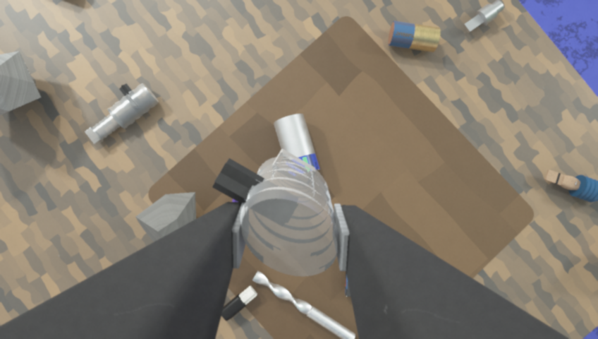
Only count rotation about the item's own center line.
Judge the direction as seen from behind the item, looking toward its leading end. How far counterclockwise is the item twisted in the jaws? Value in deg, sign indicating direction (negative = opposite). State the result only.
-29
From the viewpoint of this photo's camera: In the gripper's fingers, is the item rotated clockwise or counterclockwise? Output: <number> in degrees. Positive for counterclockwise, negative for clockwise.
-29
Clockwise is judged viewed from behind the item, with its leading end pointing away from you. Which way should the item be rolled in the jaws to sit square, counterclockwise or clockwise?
Counterclockwise
